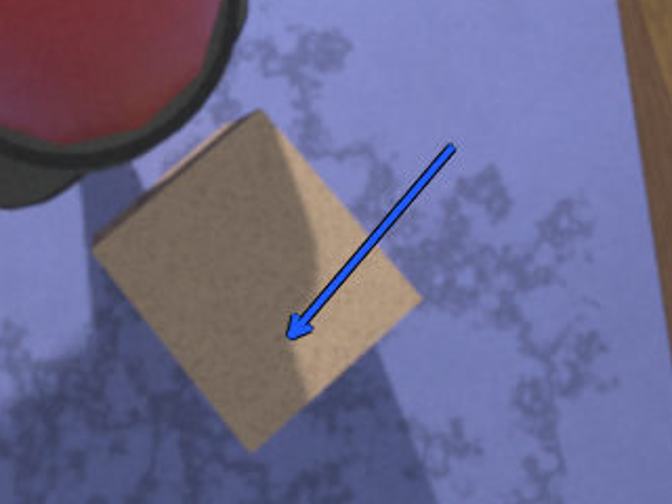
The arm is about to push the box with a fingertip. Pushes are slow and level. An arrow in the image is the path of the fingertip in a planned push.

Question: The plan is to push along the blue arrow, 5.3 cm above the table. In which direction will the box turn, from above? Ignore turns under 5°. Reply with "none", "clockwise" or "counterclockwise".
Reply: clockwise
